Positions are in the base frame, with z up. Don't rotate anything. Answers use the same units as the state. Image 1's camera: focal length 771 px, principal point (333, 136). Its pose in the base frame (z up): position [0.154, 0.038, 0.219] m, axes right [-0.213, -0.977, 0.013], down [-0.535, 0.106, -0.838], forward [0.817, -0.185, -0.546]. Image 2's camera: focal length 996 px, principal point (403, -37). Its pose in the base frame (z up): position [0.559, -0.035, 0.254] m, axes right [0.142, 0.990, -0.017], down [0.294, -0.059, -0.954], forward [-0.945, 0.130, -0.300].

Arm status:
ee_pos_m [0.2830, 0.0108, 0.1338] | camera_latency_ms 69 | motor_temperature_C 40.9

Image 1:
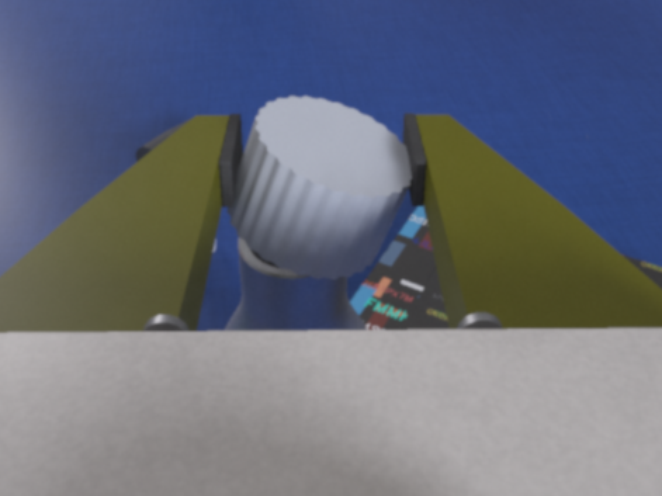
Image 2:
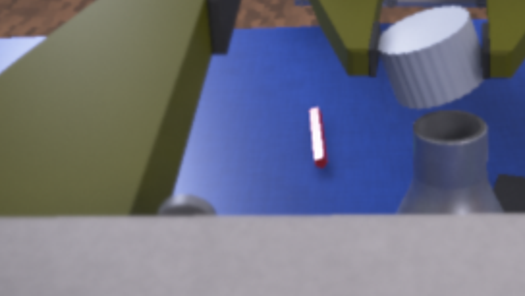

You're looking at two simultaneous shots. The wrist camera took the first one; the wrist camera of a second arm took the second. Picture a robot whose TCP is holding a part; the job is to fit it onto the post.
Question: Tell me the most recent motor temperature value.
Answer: 40.9 C
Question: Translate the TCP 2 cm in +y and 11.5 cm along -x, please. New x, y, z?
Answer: [0.1680, 0.0308, 0.1338]
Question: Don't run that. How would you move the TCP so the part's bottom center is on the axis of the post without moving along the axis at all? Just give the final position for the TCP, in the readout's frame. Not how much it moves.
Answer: [0.2915, 0.0117, 0.1338]
